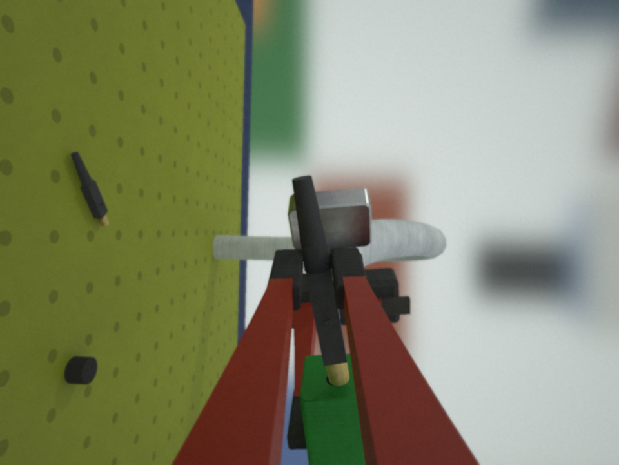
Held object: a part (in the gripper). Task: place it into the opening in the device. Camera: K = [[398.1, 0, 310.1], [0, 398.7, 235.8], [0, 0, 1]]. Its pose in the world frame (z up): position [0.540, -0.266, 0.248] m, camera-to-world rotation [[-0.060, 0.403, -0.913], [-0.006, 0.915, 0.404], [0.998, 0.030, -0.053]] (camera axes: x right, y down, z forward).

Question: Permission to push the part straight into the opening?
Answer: No. Swing the part's back end 5 degrees to the right, pivoting on its tip. Move the part 1.2 mm to the left and 4.9 mm away from the viewer. Then slide it straight in.
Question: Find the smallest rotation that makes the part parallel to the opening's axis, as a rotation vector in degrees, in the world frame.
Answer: [-5, 0, 0]
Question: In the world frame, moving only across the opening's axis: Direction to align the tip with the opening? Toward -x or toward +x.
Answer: -x
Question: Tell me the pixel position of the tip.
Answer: (339, 379)
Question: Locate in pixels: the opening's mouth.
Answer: (336, 378)
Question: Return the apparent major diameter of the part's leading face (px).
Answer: 20
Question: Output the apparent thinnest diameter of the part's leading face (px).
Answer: 13
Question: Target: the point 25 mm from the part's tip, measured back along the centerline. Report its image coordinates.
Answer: (329, 326)
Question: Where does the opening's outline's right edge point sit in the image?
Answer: (346, 377)
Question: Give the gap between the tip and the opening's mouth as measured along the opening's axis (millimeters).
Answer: 3.6
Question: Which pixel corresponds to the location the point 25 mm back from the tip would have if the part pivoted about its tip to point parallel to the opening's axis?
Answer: (334, 325)
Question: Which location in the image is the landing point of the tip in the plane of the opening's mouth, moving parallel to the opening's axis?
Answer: (340, 386)
